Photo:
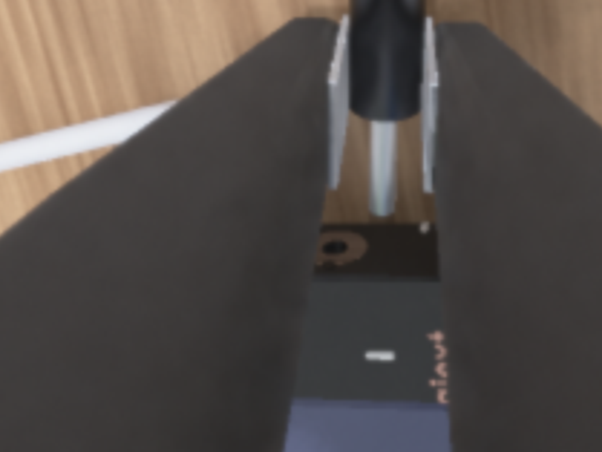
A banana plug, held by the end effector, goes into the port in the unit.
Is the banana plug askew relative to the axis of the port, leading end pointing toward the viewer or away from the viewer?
Away

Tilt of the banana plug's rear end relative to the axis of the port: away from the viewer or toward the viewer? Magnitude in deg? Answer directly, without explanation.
Toward, 5.5°
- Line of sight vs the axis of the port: 59.2°
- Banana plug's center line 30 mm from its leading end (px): [386, 26]
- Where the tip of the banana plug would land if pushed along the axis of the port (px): [383, 240]
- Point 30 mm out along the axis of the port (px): [317, 61]
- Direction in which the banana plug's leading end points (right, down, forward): [-0.02, 0.92, 0.39]

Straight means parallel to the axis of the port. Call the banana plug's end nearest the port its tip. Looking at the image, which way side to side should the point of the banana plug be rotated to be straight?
Right

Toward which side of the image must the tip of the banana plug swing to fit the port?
Right
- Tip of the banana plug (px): [381, 211]
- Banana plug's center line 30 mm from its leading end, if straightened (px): [367, 21]
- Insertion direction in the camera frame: [0.07, 0.95, 0.31]
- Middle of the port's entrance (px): [335, 247]
